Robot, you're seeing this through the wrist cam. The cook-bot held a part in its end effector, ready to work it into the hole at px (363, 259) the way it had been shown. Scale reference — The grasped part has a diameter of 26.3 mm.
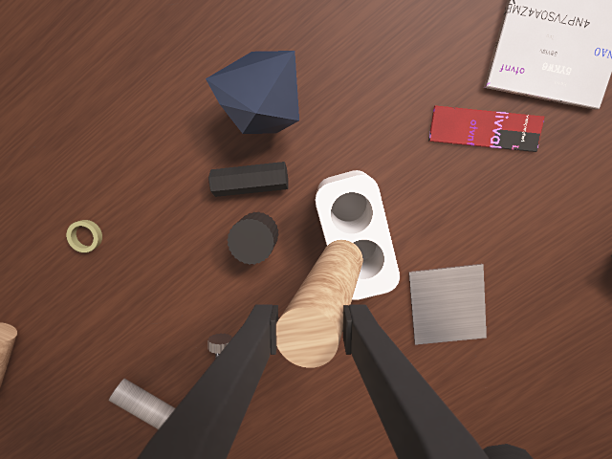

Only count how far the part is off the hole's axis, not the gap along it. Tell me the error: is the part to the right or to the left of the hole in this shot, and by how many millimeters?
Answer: To the left, 13 millimeters
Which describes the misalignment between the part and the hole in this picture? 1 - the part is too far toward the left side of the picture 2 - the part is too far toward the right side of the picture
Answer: 1
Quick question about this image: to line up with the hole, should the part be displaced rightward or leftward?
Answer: It should be displaced rightward.
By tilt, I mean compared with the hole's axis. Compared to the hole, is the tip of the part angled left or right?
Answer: Right.
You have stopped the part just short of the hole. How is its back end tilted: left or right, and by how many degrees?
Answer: Left, 10°
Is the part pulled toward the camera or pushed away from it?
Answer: pulled
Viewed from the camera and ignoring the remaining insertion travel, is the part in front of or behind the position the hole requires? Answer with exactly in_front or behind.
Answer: in_front
